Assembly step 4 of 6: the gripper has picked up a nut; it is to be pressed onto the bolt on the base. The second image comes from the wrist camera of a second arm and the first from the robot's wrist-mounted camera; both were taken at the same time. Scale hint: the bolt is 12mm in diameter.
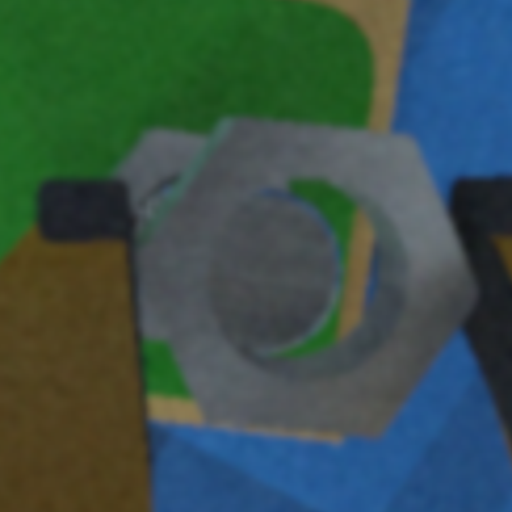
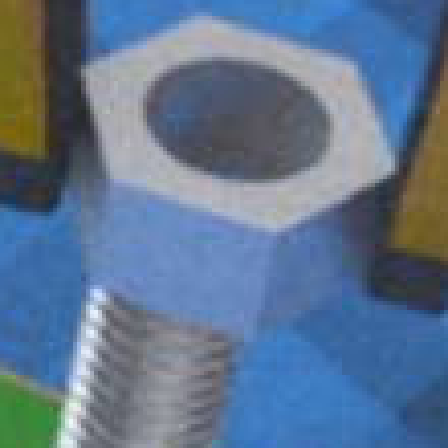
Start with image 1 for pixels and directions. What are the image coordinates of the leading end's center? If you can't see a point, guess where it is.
(287, 265)
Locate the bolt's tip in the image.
(260, 272)
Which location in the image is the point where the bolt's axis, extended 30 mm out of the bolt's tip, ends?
(351, 319)
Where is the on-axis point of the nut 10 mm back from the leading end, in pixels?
(309, 279)
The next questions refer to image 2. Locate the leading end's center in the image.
(214, 230)
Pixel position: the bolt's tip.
(186, 236)
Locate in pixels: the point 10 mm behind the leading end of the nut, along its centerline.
(236, 120)
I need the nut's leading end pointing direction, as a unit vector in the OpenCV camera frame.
[-0.11, 0.75, 0.66]
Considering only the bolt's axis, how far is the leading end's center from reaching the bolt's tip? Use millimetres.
1 mm
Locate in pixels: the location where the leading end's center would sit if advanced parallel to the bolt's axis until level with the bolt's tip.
(211, 238)
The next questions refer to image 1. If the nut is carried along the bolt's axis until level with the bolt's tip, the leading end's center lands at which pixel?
(285, 264)
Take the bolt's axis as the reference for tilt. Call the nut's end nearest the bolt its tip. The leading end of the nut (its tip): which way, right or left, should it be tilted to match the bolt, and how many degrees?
Left, 1.9°
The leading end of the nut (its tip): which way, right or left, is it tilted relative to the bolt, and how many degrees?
Right, 1.9°
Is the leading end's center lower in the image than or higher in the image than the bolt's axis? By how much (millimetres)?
1 mm higher
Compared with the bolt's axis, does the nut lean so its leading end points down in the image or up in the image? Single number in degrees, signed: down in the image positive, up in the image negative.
-0.7
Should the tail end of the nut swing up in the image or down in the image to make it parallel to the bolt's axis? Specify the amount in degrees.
0.7 degrees up
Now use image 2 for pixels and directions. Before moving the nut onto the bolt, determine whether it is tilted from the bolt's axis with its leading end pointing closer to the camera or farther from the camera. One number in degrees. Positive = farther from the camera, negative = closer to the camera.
0.6
